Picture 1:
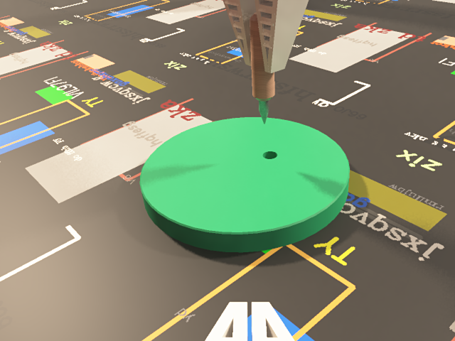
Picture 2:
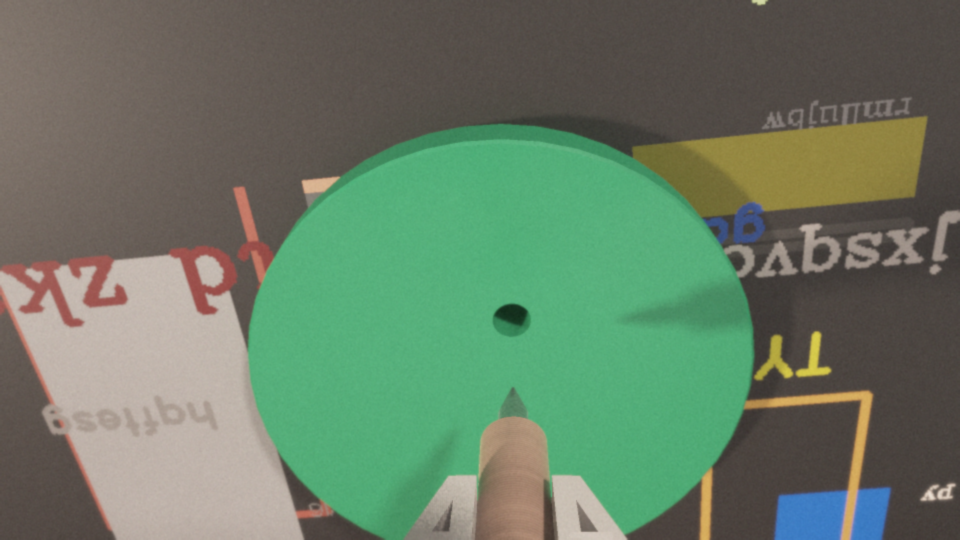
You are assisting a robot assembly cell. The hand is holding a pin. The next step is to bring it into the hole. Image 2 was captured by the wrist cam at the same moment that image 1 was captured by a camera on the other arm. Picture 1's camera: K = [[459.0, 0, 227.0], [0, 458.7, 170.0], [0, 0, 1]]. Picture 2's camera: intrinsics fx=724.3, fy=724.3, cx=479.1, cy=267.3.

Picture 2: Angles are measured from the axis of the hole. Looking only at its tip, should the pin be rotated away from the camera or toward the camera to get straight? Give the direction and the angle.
Toward the camera, 2°
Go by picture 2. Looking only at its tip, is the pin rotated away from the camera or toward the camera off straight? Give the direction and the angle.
Away from the camera, 2°
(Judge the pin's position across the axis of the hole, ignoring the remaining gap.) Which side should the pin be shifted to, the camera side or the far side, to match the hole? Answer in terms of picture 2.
The camera side, 2.5 mm.
